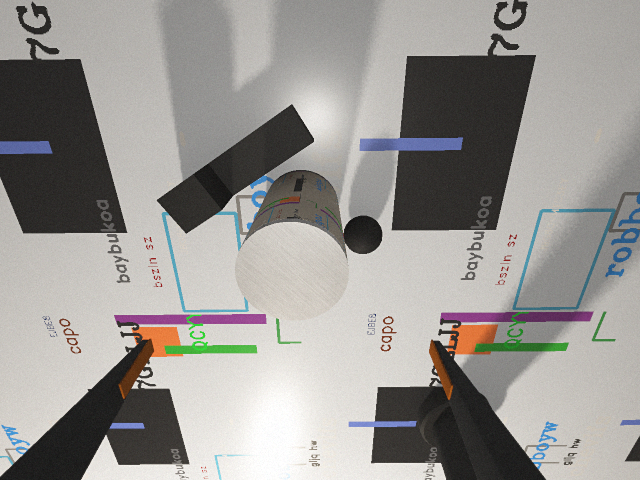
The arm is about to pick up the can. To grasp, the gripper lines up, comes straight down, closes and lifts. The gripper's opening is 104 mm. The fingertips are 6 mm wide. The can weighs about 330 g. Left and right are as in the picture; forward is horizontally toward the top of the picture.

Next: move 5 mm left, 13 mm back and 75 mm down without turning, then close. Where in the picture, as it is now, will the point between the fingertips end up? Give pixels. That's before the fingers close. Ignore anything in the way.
(293, 273)

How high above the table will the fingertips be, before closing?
117 mm

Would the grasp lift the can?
Yes

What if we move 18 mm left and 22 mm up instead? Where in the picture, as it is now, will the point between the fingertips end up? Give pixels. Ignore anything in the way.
(230, 393)

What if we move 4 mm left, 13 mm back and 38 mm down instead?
(290, 312)
